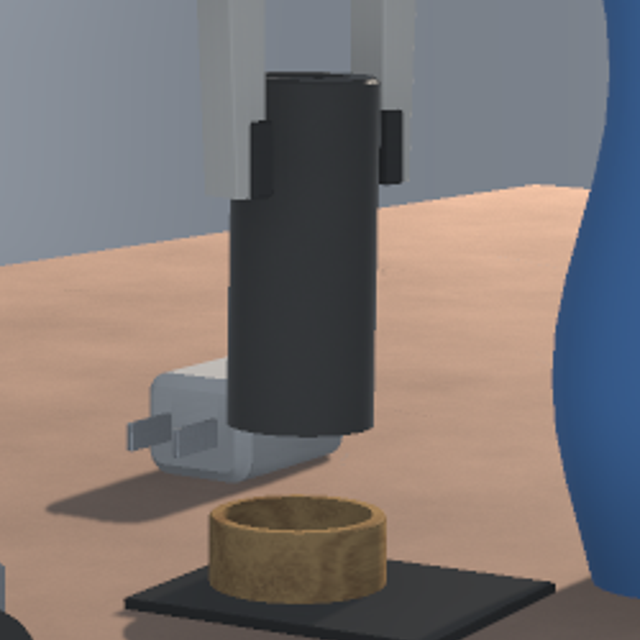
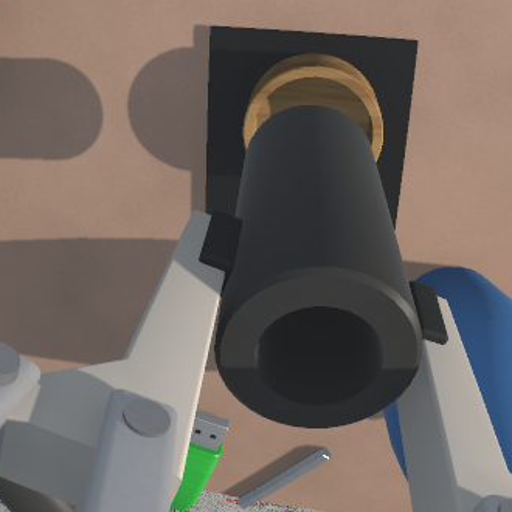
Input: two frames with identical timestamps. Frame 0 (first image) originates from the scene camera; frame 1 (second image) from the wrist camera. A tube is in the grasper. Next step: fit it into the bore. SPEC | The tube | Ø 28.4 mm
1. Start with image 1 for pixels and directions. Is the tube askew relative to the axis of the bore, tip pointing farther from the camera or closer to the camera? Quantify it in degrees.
1° closer
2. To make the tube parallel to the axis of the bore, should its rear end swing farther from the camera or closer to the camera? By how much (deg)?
1° closer
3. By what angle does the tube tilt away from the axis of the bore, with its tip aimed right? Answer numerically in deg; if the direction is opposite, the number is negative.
-1
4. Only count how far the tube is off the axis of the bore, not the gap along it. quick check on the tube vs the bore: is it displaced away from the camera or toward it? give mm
toward the camera, 1.2 mm
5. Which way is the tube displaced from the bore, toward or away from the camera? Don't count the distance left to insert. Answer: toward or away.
toward
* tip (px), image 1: (299, 423)
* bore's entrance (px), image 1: (297, 513)
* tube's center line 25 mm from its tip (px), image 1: (302, 294)
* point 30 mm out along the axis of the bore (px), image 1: (297, 360)
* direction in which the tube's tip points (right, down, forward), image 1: [-0.02, 1.00, 0.07]
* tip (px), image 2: (309, 166)
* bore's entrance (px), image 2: (313, 134)
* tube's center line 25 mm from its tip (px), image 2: (311, 218)
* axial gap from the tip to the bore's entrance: 17.8 mm
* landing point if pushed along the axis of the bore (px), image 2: (309, 138)
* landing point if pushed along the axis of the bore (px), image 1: (299, 514)
